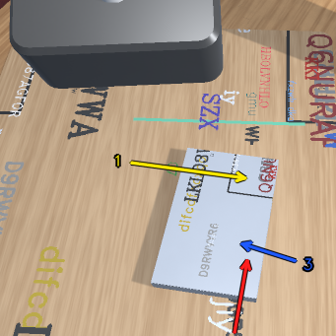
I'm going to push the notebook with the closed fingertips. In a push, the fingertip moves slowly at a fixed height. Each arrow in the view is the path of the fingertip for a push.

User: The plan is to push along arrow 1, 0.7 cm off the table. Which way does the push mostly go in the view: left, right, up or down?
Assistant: right

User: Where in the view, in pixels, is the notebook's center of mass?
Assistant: (219, 219)

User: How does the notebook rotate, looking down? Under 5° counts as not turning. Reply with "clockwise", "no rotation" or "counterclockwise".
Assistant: clockwise
